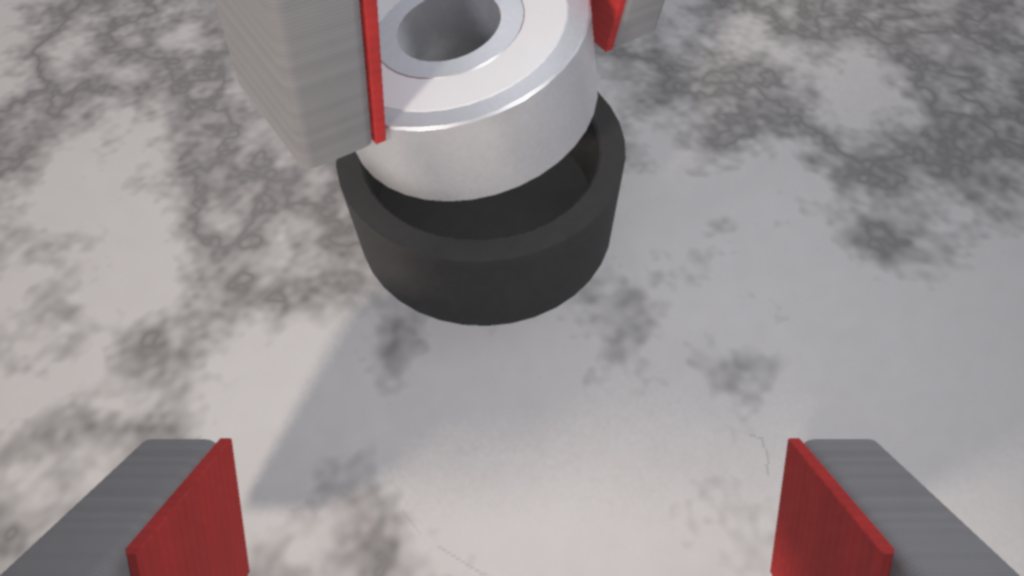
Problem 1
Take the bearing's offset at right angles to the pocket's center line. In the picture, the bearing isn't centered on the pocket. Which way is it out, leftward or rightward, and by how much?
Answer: Leftward, 1 mm
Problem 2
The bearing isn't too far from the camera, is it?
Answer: Yes, it is.
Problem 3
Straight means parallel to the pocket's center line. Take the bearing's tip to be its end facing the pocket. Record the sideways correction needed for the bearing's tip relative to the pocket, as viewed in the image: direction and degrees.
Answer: Left, 10°
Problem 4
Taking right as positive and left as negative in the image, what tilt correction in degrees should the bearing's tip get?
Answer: -10°
